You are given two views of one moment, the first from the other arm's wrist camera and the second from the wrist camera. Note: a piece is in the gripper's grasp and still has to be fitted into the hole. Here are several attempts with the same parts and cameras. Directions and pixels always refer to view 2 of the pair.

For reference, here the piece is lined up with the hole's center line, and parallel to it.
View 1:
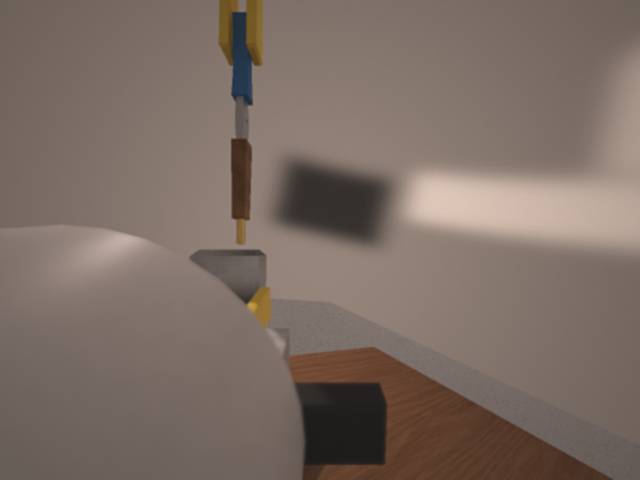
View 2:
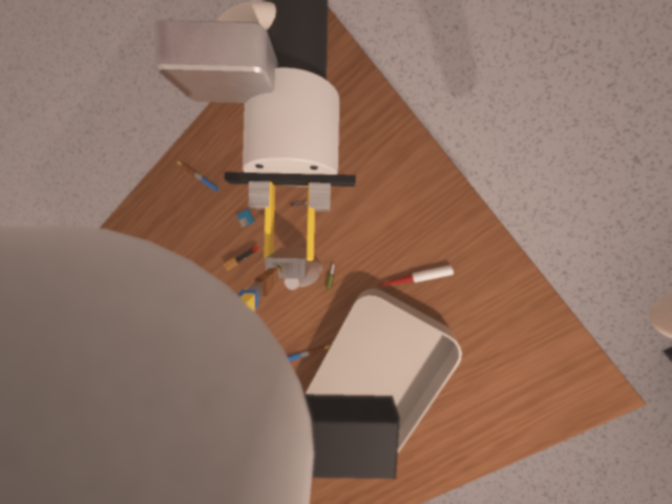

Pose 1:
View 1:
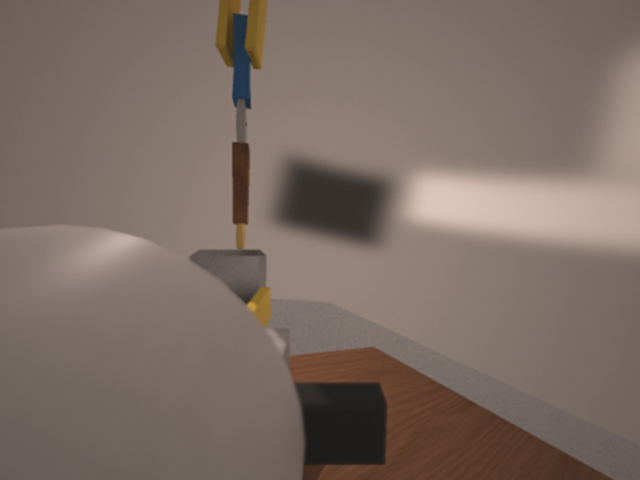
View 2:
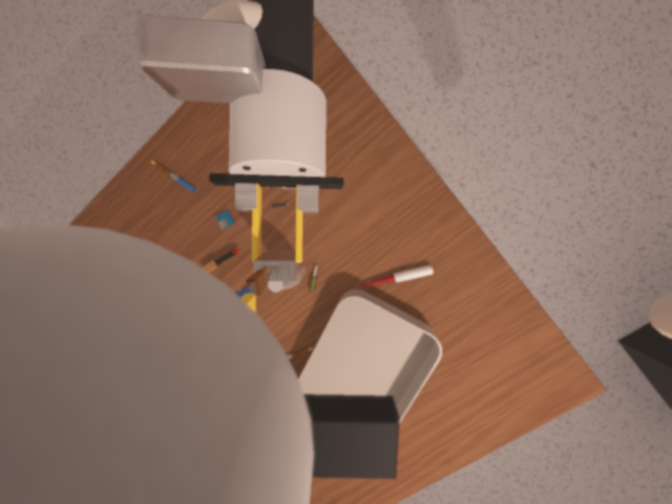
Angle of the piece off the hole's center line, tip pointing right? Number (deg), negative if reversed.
0

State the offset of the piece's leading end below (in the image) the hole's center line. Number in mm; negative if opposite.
-1.2

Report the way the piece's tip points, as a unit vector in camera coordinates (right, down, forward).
[-0.08, -0.14, 0.99]

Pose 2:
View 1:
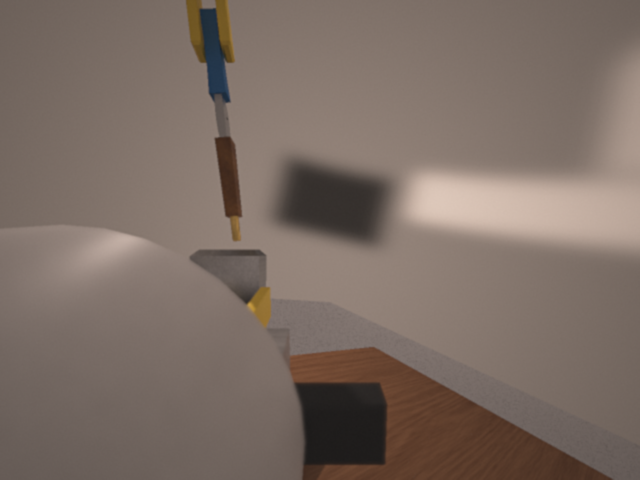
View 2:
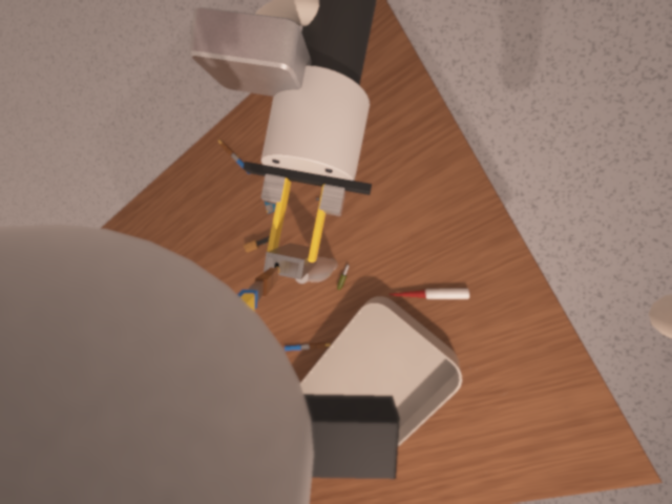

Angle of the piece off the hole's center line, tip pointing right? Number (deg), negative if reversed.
-7

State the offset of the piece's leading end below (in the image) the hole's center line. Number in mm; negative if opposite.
2.0

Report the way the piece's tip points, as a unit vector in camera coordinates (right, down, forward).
[0.00, -0.14, 0.99]

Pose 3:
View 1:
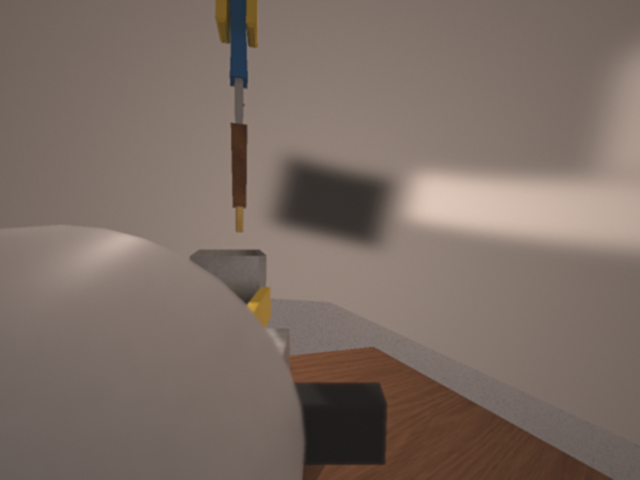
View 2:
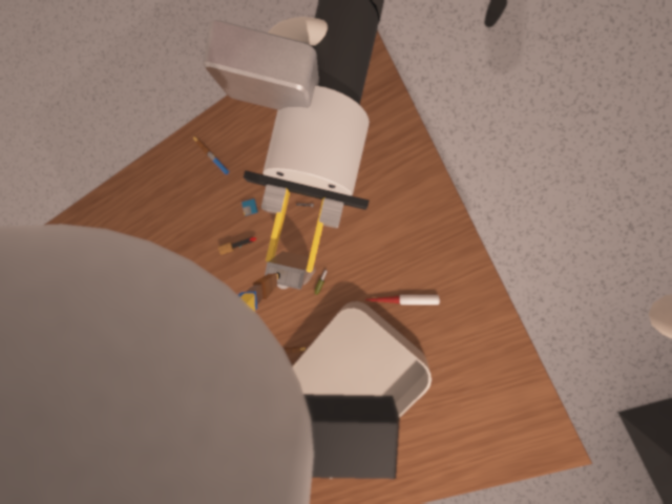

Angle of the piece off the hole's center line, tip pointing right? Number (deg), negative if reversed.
-1

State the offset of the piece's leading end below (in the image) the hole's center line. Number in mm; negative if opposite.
-1.2

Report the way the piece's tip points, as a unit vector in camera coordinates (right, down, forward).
[-0.02, -0.09, 1.00]

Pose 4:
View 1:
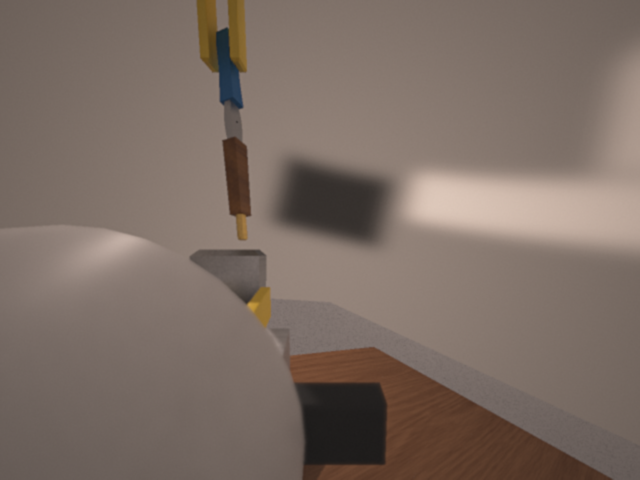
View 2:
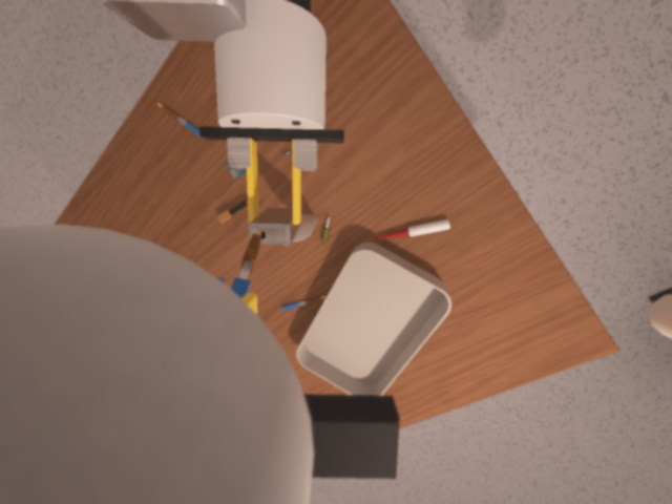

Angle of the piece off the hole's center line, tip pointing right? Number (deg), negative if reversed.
-7

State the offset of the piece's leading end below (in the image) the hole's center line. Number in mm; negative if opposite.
-2.3

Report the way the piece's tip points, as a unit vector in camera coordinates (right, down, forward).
[-0.12, -0.44, 0.89]
